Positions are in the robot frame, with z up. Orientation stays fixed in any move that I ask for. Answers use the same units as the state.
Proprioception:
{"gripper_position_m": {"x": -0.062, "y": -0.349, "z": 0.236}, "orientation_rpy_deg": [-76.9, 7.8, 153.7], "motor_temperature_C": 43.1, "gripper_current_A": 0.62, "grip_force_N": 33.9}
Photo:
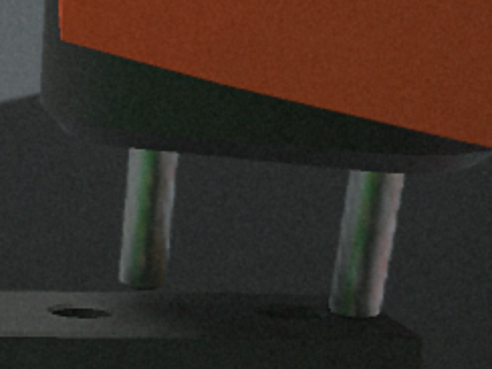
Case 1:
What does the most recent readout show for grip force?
33.9 N
